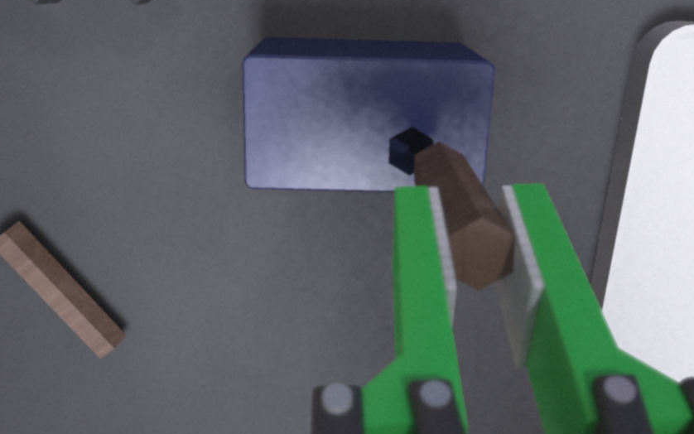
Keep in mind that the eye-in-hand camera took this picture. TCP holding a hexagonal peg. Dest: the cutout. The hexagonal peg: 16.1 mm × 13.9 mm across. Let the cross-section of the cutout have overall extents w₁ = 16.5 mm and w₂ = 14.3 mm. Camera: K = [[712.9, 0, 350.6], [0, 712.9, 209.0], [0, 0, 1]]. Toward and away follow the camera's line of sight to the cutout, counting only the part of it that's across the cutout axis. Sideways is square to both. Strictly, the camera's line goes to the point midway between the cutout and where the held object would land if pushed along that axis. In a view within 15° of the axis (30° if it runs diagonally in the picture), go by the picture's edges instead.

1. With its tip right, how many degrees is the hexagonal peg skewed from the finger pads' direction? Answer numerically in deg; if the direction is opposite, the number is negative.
0
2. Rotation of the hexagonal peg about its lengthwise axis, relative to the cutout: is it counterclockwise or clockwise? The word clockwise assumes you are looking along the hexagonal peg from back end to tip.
counterclockwise
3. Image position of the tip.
[438, 168]
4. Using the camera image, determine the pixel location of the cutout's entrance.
[410, 151]
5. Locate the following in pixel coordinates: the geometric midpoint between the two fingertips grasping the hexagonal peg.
[464, 227]
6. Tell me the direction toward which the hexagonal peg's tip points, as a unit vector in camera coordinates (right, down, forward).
[-0.02, -0.33, 0.94]
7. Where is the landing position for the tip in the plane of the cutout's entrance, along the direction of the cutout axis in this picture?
[428, 146]
